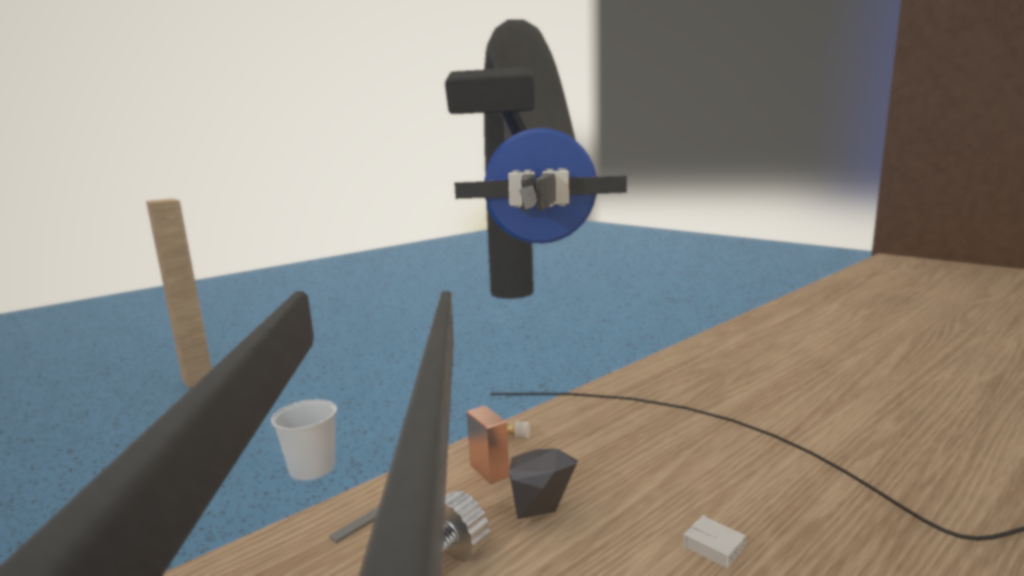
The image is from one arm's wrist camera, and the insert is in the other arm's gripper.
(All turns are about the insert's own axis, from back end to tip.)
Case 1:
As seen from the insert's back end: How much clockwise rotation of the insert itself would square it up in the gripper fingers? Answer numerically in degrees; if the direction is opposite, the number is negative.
-17
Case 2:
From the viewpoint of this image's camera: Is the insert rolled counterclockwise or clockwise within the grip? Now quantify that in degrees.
17° counterclockwise
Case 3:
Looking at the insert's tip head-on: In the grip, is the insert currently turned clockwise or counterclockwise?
counterclockwise
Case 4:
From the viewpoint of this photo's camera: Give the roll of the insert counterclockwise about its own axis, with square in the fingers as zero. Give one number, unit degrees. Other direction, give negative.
17
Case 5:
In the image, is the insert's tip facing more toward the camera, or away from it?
toward
